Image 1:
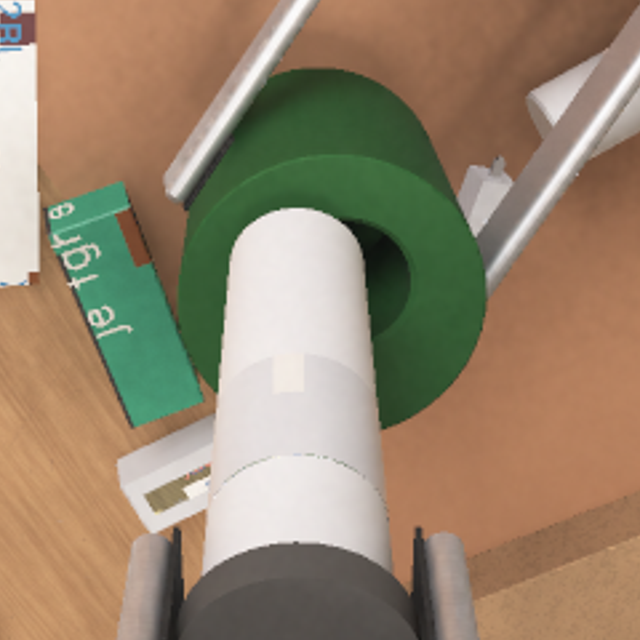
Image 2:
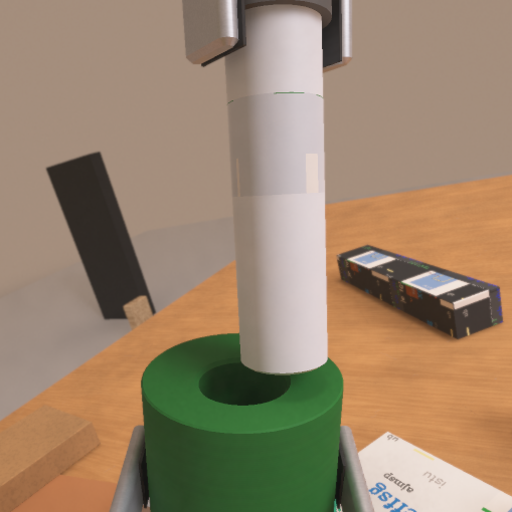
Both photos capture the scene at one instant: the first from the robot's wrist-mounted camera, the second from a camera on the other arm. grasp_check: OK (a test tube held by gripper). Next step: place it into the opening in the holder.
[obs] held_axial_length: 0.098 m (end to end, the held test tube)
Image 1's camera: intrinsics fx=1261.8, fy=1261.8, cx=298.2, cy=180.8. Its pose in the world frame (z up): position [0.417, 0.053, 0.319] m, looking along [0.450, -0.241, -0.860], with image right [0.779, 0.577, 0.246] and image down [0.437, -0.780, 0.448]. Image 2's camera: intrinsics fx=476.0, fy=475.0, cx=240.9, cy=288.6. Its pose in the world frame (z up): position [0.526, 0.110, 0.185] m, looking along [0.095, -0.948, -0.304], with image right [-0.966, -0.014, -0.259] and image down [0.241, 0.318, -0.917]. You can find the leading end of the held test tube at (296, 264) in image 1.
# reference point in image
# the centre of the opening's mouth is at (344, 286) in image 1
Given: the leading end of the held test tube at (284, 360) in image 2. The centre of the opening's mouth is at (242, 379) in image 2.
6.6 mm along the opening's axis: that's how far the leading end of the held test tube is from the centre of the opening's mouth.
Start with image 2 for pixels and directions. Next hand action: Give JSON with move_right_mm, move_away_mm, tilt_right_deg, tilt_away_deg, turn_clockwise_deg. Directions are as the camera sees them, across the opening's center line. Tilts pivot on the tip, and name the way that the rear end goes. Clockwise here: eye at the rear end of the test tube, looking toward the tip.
{"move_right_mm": -12.3, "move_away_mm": 0.1, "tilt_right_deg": 3, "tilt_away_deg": -7, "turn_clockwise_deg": 0}
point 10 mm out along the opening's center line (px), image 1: (348, 307)
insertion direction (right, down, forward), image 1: [-0.03, -0.32, 0.95]
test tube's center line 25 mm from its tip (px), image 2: (281, 277)
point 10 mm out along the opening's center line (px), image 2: (242, 349)
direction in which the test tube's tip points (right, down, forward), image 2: [0.05, 0.98, 0.19]
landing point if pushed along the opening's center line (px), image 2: (283, 380)
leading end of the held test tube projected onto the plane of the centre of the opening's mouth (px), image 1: (295, 251)
